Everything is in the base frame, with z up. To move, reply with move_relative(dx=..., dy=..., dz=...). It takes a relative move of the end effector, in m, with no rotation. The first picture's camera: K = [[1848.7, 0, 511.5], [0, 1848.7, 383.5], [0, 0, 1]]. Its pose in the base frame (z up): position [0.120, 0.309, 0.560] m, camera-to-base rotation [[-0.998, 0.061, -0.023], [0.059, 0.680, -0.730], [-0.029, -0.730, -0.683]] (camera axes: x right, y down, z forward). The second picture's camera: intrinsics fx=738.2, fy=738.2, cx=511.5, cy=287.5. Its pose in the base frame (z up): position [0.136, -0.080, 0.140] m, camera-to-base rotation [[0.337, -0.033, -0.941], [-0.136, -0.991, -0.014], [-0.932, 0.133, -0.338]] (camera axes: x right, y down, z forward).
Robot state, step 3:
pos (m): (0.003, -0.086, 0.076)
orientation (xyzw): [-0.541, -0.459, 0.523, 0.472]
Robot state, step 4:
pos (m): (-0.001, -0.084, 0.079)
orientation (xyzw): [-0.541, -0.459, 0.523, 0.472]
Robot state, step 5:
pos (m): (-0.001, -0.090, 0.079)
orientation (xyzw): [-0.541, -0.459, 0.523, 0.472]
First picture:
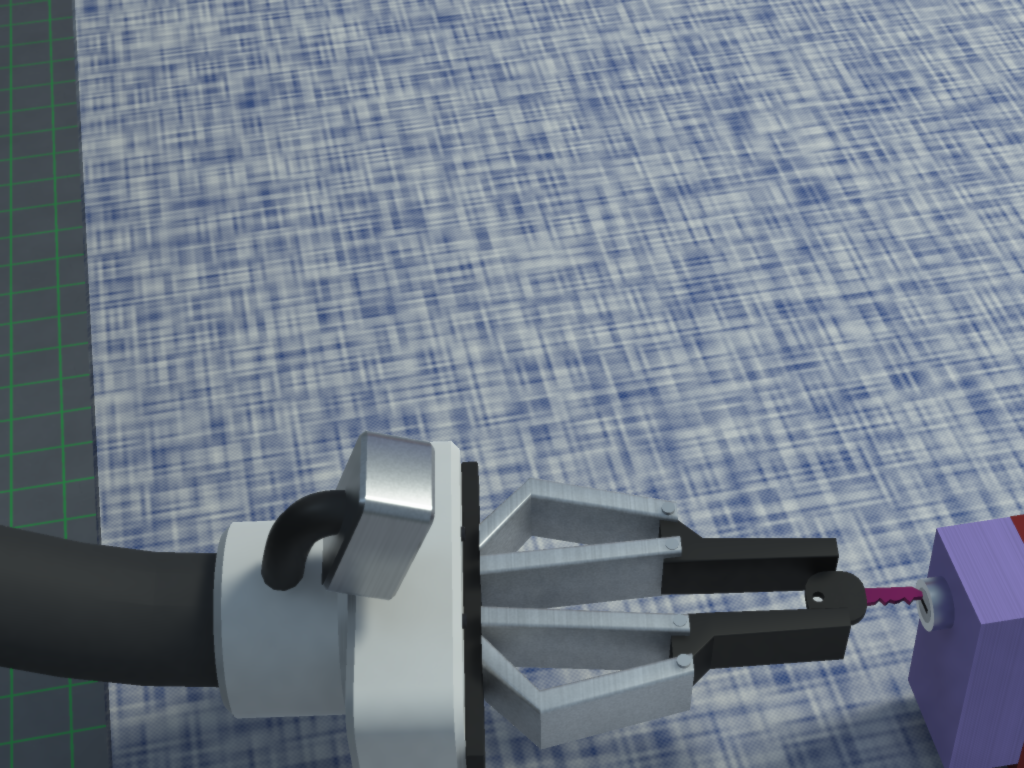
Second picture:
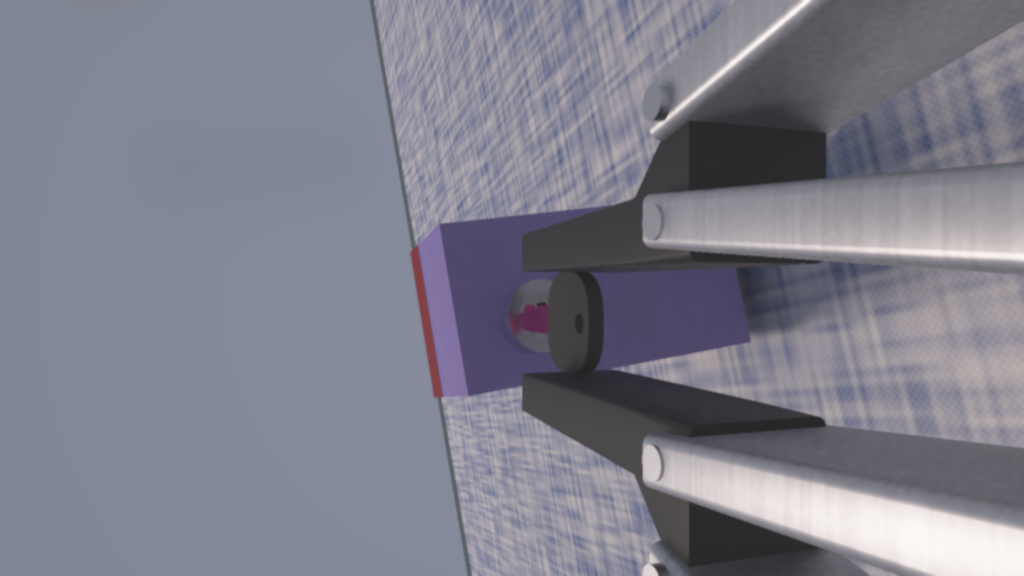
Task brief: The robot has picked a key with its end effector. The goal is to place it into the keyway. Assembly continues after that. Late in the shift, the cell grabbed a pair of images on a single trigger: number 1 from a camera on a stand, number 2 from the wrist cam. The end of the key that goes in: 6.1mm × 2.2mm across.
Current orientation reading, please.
[-0.541, -0.459, 0.523, 0.472]
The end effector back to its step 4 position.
move_relative(dx=0.000, dy=0.006, dz=0.000)
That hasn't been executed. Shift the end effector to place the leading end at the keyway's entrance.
move_relative(dx=-0.002, dy=-0.001, dz=-0.006)
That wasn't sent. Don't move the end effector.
move_relative(dx=0.000, dy=0.000, dz=0.000)
